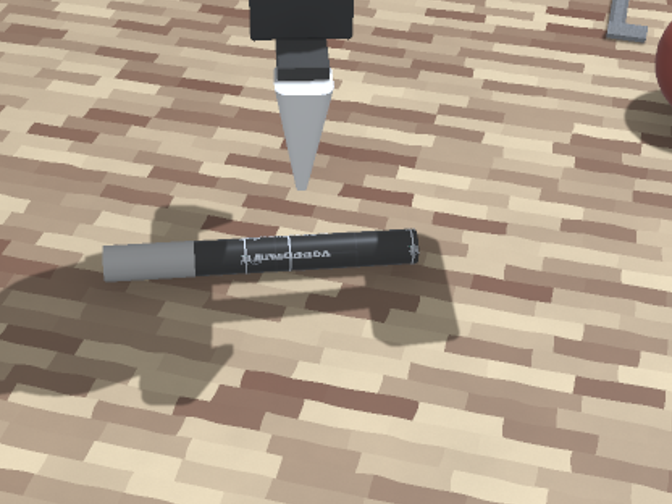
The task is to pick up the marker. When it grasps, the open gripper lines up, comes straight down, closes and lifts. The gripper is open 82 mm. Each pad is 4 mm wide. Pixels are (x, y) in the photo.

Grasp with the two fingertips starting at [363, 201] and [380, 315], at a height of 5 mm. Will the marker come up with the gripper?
Yes
